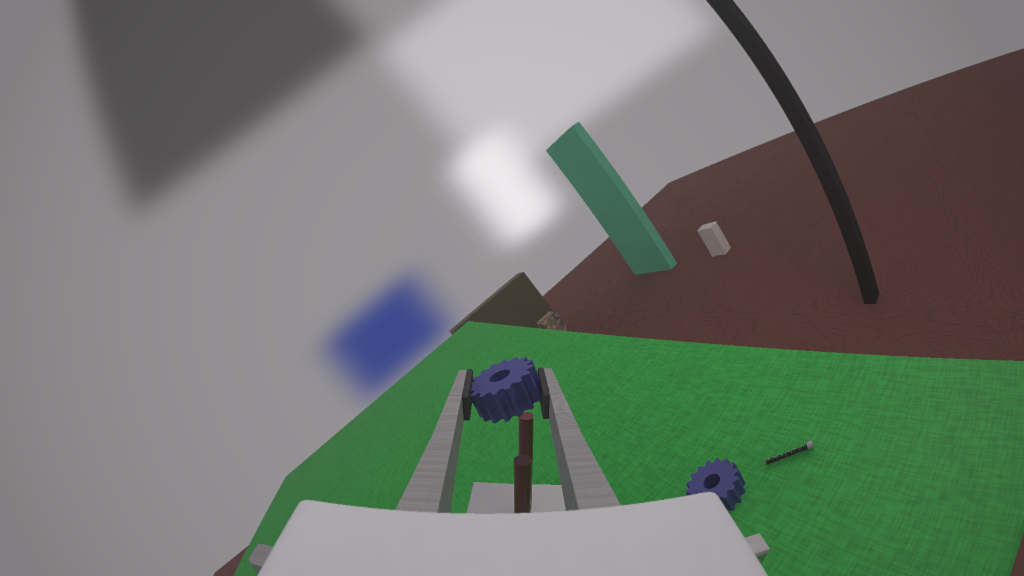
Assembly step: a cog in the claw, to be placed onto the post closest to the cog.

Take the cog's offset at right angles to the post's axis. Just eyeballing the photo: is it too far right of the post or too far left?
It's too far left.
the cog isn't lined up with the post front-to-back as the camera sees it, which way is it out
back, away from the camera
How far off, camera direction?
9.8 mm too far from the camera.
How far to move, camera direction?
9.8 mm toward the camera.
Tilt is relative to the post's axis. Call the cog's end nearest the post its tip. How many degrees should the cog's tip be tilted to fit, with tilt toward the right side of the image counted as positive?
-22°
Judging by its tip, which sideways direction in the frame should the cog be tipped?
Left
